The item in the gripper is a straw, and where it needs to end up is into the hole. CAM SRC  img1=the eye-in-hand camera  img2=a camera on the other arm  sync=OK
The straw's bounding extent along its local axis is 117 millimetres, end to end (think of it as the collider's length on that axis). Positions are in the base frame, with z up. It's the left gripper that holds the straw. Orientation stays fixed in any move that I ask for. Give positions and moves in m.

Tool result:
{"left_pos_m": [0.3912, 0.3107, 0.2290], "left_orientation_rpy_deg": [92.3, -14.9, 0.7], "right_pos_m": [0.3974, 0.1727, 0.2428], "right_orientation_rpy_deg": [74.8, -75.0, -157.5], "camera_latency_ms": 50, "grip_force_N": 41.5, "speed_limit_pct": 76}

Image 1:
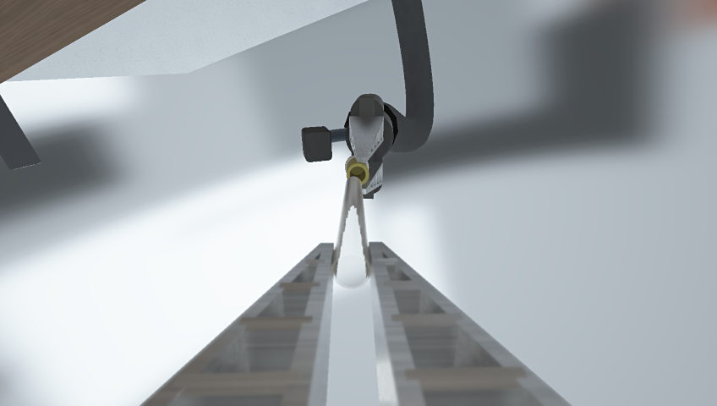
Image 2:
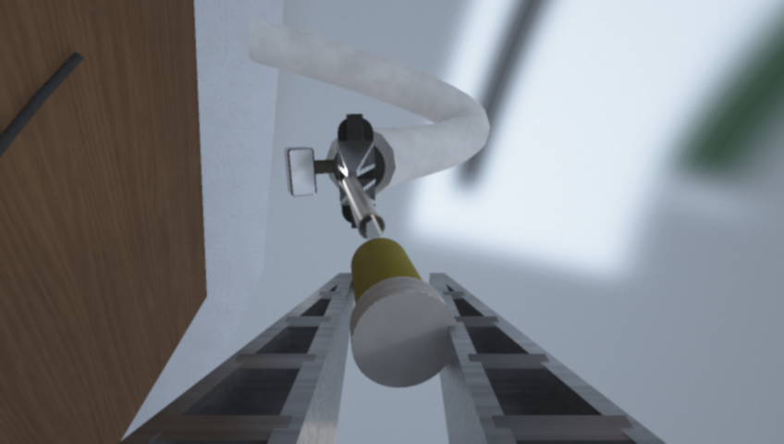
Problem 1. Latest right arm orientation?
[74.8, -75.0, -157.5]
